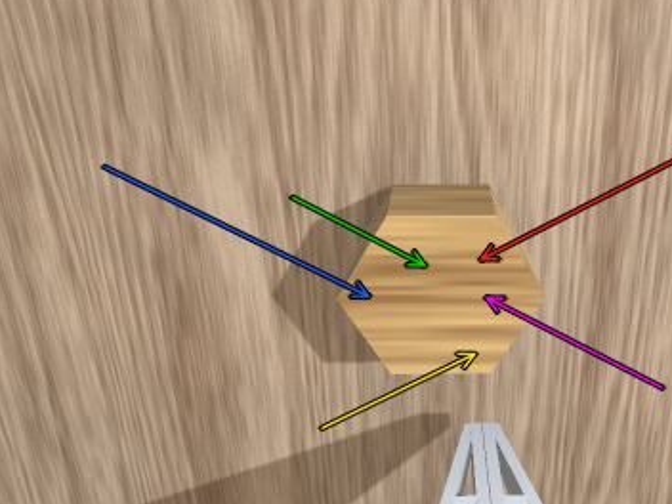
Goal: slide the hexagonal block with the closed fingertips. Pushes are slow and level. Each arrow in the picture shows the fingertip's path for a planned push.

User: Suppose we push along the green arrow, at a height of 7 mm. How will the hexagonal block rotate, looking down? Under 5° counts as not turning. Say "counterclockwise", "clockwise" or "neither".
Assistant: neither
